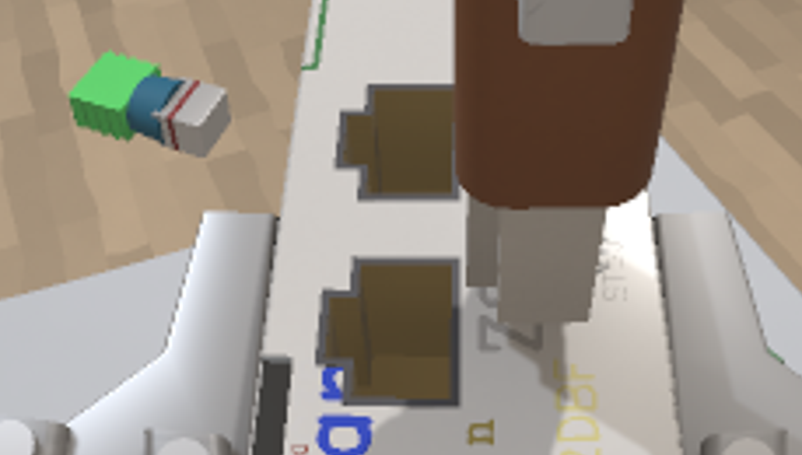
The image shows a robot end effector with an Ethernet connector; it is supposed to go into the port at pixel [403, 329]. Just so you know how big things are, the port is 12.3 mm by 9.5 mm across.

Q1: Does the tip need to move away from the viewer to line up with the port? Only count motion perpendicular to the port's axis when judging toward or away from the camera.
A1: No
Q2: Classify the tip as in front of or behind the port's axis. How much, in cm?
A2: Behind, 0.36 cm
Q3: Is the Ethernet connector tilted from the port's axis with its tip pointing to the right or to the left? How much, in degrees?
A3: 0°
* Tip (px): [539, 260]
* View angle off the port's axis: 31°
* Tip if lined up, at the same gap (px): [400, 299]
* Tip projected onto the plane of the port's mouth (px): [536, 291]
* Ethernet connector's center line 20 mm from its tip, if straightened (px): [554, 79]
